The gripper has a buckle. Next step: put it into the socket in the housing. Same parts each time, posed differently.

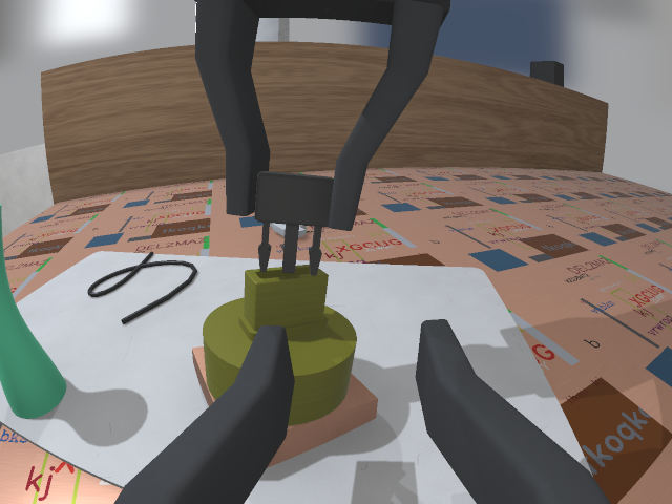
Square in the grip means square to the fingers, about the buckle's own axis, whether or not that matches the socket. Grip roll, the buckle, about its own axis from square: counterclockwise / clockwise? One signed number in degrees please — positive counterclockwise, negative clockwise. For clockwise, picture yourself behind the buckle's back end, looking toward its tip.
+15
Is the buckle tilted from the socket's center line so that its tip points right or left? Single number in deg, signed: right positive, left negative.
0
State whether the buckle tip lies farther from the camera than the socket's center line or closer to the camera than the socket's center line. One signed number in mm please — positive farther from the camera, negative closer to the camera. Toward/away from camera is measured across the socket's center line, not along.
-3
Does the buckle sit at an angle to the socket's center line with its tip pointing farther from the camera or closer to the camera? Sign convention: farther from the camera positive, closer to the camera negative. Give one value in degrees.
0
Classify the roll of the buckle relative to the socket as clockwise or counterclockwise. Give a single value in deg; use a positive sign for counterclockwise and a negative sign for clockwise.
-24

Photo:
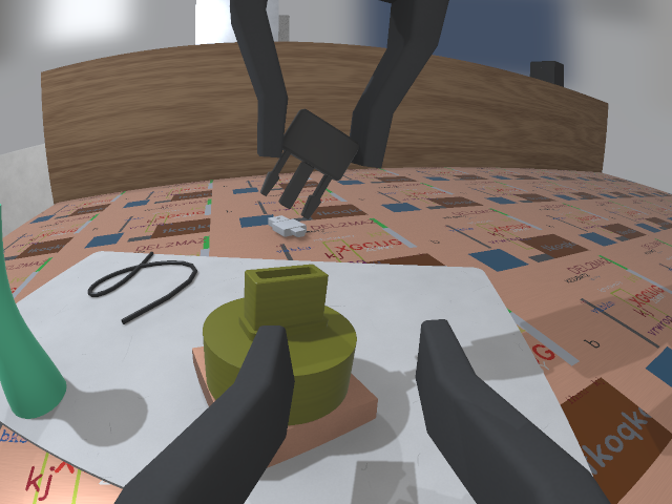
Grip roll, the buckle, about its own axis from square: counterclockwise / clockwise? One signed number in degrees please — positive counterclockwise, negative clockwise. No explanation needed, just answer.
+1
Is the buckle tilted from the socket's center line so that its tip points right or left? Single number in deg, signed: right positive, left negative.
-24
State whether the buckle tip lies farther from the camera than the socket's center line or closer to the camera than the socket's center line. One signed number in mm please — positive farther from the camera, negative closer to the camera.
+8
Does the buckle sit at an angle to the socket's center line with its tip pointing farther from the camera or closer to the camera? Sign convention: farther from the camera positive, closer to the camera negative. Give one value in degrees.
-8
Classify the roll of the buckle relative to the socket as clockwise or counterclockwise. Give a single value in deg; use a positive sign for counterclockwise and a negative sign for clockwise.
-17

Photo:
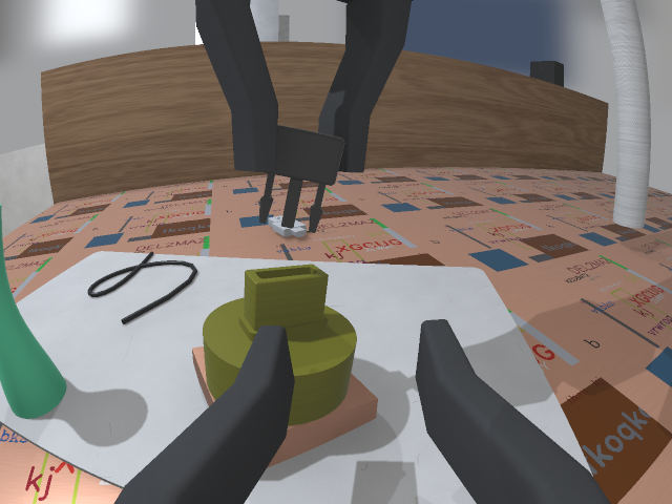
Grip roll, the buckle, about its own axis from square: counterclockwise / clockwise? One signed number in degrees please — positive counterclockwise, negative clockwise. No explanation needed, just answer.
-28
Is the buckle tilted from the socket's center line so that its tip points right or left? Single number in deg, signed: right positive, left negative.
-6
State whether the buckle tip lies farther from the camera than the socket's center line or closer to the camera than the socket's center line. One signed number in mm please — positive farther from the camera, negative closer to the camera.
+2
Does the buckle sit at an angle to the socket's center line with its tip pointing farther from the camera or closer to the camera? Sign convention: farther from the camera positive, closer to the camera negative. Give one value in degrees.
+4
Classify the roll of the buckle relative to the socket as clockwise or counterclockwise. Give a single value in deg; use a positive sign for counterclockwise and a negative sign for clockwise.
-28

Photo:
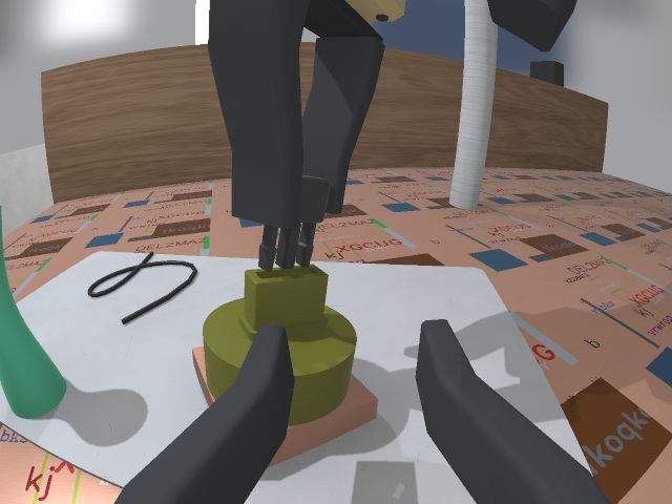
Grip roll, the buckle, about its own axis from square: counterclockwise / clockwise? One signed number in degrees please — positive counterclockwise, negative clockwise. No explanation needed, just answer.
-19
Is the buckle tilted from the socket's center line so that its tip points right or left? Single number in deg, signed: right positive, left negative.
-4
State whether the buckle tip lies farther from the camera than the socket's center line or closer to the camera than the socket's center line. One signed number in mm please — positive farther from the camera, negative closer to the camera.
+3
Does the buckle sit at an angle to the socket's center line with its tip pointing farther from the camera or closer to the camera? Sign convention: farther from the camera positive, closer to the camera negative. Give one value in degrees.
-2
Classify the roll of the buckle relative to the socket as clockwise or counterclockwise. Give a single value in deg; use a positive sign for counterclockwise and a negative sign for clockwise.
+14

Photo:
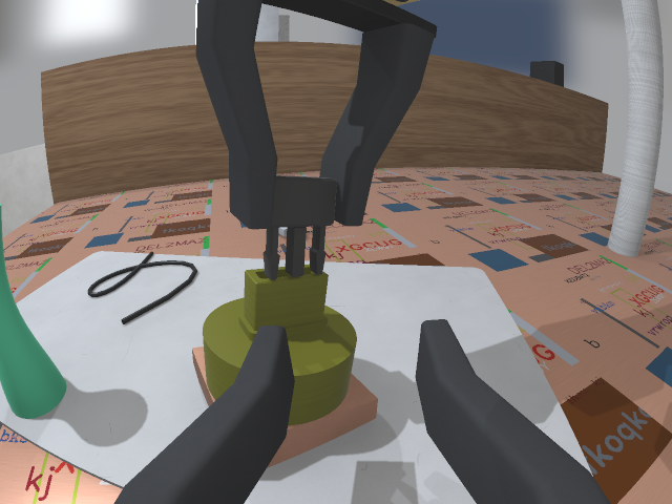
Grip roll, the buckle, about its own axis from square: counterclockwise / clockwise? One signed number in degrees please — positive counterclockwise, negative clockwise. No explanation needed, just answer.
0
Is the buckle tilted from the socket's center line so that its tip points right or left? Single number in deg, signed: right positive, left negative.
+2
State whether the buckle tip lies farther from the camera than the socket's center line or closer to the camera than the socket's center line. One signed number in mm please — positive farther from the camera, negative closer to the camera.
-5
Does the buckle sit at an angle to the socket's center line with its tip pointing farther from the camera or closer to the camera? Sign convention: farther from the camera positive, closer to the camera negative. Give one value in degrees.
-4
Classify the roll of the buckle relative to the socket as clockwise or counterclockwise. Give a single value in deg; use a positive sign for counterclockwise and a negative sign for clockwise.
0

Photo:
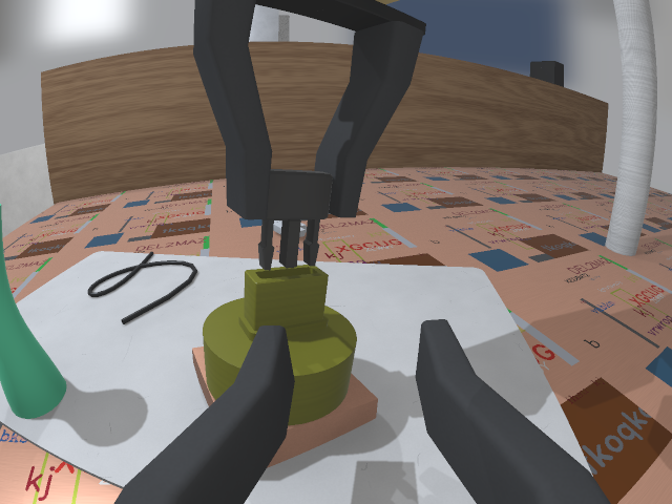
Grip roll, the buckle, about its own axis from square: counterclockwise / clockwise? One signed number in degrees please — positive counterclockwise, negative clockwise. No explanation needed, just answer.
0
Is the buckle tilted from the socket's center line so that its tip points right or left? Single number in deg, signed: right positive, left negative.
0
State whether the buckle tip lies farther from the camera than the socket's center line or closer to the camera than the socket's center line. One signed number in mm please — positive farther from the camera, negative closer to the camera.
0
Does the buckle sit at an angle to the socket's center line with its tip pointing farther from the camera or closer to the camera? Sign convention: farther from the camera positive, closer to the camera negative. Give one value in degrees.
0
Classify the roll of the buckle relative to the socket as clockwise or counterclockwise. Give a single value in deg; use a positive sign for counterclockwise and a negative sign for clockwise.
0

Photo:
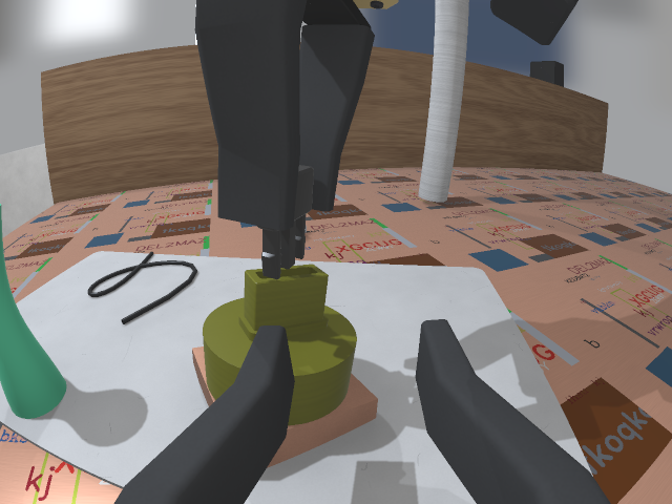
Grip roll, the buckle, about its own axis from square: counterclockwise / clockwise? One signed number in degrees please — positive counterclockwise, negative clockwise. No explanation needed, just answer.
-3
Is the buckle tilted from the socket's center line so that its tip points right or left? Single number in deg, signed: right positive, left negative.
+3
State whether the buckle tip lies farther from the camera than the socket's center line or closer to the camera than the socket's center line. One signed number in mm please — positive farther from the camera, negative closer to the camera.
-2
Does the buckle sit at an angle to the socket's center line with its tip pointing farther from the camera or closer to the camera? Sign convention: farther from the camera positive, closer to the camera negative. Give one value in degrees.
+7
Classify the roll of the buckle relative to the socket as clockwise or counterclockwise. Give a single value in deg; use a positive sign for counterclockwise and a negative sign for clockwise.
+37

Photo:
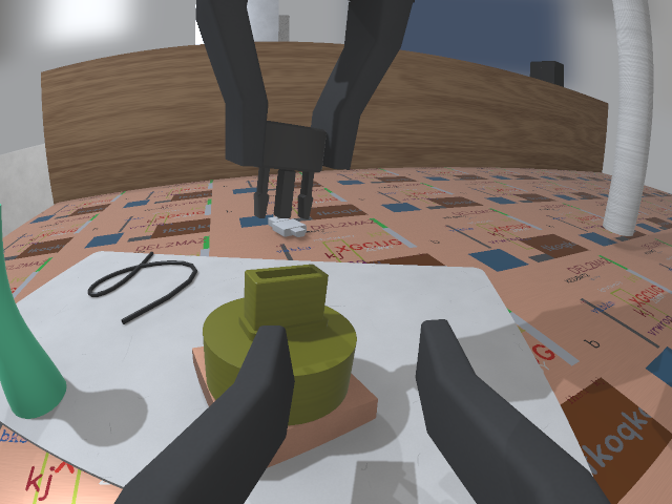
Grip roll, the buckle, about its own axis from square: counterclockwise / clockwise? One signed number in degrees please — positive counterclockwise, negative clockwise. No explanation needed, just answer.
0
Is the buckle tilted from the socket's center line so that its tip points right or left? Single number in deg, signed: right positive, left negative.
-1
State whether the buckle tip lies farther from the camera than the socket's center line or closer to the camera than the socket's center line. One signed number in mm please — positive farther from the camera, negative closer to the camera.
+8
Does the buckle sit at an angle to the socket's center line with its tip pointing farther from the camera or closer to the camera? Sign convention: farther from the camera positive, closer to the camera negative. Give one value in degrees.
-3
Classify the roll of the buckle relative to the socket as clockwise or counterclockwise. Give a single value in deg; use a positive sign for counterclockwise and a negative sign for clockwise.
0
